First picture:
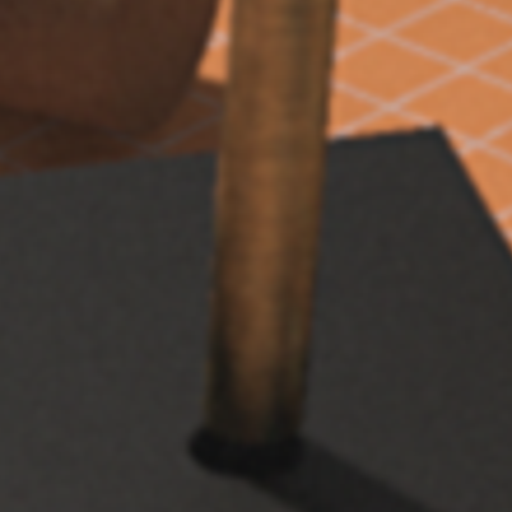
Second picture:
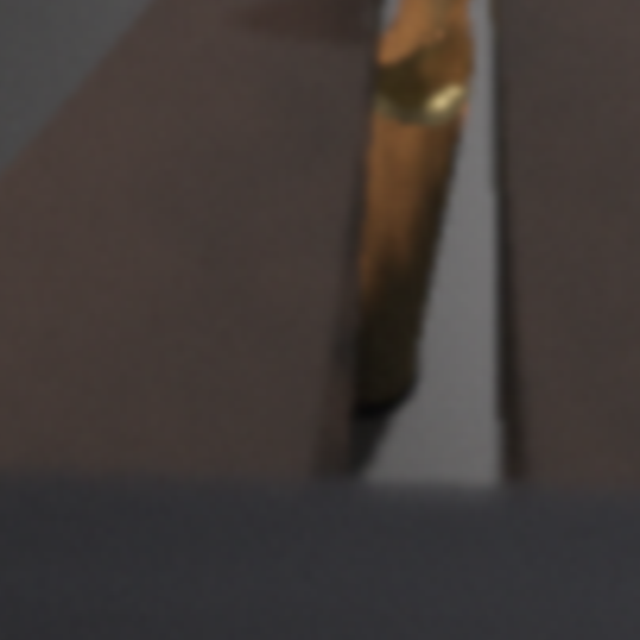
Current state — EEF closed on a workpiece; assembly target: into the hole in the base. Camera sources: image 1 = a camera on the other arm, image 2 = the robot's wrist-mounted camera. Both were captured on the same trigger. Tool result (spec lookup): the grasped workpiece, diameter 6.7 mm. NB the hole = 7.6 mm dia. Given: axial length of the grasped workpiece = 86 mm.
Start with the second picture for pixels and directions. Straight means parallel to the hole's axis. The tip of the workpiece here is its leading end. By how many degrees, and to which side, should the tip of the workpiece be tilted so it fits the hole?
2° to the right
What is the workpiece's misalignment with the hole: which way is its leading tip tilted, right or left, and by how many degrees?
Left, 2 degrees
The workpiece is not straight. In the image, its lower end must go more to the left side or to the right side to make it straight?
right
